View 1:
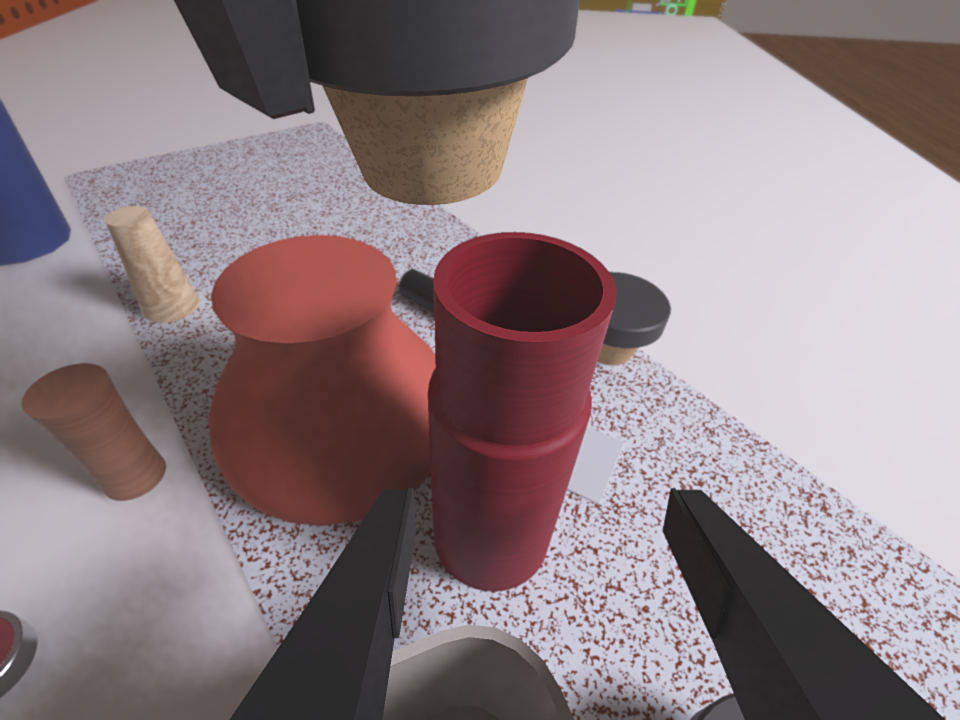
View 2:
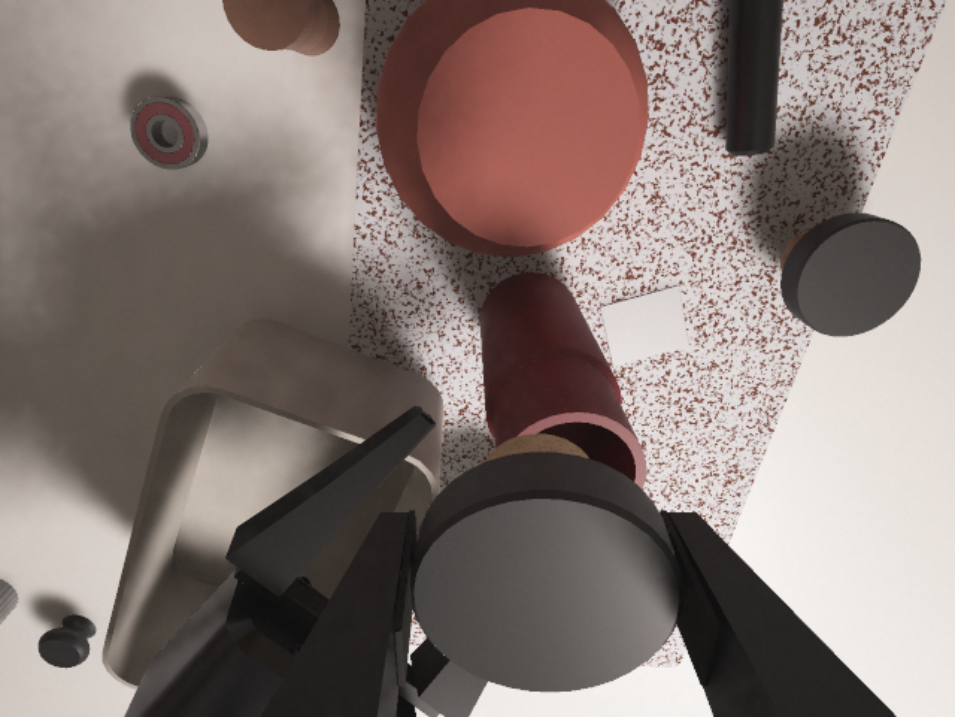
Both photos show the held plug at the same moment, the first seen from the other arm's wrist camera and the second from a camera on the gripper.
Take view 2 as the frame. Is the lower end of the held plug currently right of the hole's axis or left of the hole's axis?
left

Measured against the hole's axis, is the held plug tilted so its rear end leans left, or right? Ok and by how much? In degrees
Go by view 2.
left, 4°

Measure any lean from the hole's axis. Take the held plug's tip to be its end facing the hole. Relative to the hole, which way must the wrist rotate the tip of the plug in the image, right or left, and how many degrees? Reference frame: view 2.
Left, 4 degrees

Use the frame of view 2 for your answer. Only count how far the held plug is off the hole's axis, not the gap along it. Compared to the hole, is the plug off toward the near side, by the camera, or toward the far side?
Toward the near side, 18 mm.

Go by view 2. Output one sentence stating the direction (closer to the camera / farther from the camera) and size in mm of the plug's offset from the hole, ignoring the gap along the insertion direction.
The plug is 18 mm closer to the camera.

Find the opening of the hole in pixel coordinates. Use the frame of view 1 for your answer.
x=524, y=279

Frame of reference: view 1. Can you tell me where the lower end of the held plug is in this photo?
x=432, y=167

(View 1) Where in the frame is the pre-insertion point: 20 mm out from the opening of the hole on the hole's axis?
x=535, y=195

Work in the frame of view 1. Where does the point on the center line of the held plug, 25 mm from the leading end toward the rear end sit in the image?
x=421, y=12

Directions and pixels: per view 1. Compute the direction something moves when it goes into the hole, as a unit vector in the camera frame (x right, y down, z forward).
[-0.05, 0.71, 0.71]

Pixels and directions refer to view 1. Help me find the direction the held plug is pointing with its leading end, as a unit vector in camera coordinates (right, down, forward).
[0.00, 0.66, 0.75]

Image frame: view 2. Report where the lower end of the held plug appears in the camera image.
x=537, y=483

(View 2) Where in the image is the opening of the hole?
x=571, y=477

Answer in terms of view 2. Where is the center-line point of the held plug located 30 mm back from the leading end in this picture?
x=543, y=586

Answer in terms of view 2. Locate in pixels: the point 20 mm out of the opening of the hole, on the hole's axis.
x=585, y=526

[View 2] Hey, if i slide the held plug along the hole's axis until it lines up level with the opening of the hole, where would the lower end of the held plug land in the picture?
x=527, y=428

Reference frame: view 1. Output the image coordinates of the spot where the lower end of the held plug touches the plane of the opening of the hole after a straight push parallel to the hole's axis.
x=434, y=271

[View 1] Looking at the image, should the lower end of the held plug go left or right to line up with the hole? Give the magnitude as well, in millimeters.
right, 20 mm

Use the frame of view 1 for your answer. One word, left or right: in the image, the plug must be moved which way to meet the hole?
right
